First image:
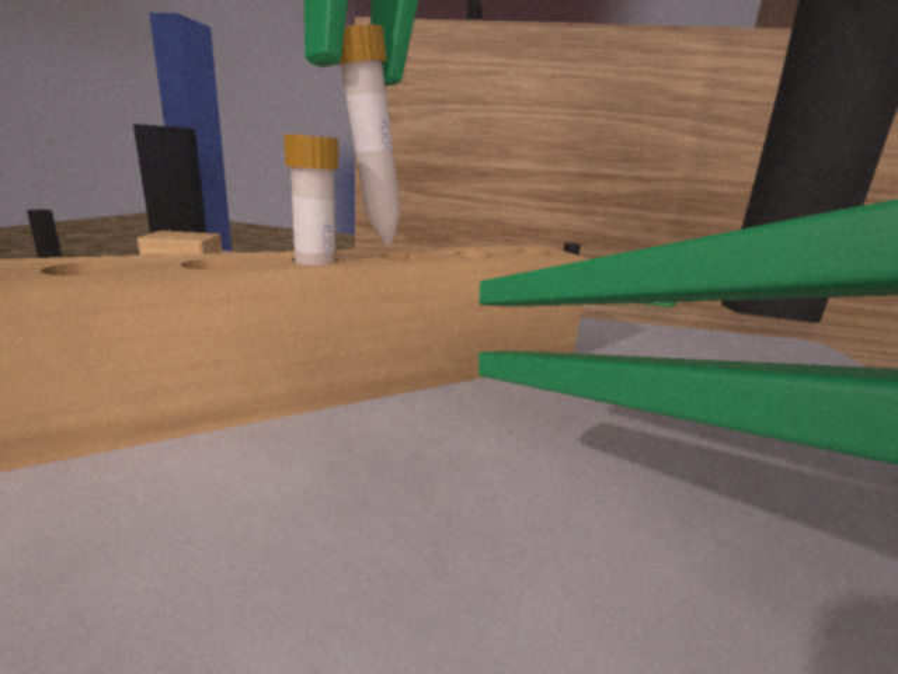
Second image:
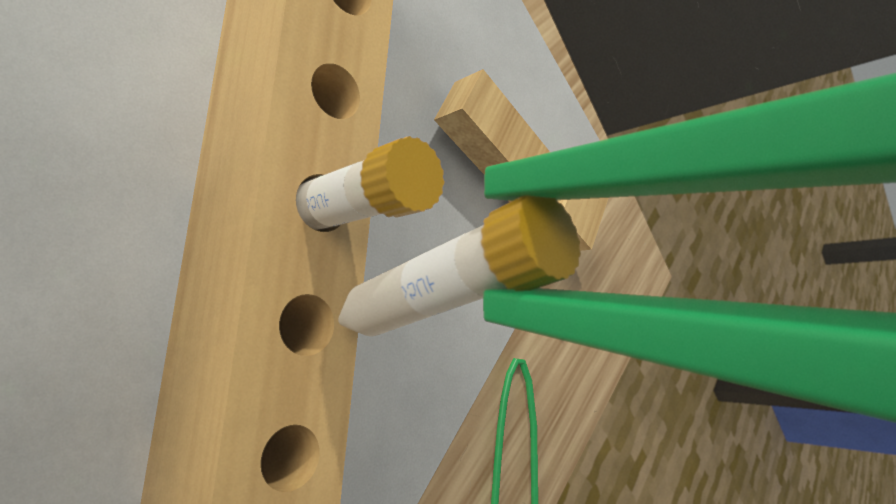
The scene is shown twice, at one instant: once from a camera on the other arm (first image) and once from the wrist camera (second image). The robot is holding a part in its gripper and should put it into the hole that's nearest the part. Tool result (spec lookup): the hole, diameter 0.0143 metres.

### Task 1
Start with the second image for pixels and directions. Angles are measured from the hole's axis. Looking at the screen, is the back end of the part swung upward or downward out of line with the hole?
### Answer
upward

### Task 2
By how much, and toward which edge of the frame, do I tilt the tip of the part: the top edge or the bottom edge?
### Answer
12° toward the top edge

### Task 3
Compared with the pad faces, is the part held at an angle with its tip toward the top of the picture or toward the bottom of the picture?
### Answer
Down

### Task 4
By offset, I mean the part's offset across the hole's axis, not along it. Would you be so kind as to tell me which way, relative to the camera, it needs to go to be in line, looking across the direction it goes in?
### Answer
Toward the camera

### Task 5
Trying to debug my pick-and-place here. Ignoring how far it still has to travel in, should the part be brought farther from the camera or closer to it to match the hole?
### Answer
Closer

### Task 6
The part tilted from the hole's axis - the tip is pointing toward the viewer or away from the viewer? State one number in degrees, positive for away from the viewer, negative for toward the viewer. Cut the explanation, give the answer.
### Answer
+1

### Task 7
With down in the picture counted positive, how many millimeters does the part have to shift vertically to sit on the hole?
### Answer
0.9 mm

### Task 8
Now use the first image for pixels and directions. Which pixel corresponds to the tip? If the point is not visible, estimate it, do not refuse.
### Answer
[387, 244]

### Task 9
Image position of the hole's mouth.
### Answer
[401, 256]

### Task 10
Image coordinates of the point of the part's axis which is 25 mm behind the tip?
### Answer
[377, 170]

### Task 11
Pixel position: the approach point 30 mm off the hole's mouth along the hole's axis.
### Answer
[404, 164]

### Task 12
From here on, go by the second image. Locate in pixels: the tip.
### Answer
[343, 320]

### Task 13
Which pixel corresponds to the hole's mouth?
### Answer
[307, 324]

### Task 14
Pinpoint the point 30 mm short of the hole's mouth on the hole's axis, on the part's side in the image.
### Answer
[384, 323]

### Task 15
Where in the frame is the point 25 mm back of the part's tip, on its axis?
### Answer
[406, 294]

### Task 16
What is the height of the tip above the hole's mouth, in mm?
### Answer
2.9

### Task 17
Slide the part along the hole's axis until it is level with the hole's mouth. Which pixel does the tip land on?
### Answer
[337, 320]

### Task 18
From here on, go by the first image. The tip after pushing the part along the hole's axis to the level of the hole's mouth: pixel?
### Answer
[387, 252]
